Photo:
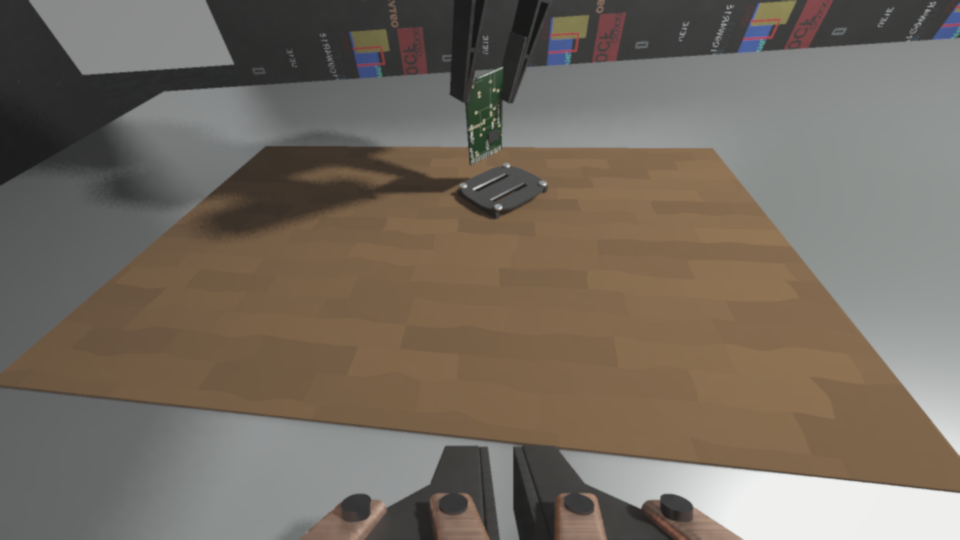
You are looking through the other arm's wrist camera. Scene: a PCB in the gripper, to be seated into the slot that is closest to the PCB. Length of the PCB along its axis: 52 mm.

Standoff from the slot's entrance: 16.4 mm

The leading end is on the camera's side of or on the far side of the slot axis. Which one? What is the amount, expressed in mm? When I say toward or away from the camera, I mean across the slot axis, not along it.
4.4 mm to the far side

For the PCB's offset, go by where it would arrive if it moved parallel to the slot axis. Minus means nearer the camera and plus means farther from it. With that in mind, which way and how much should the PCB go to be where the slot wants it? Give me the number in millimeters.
-4.4 mm

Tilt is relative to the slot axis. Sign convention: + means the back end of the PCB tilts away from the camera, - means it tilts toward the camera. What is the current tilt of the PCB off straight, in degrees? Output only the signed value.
-7

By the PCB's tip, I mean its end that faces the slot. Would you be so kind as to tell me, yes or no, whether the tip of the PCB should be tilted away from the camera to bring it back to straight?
No
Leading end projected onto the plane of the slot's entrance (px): (486, 179)
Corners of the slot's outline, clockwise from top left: (473, 189), (505, 173), (509, 175), (477, 191)

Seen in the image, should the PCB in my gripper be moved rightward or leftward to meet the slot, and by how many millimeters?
Rightward, 3.7 mm

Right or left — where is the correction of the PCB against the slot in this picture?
Right
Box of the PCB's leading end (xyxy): [469, 148, 501, 166]
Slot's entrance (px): (491, 182)
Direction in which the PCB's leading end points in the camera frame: [0.07, 0.62, 0.78]
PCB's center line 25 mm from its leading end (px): (485, 121)
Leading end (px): (486, 157)
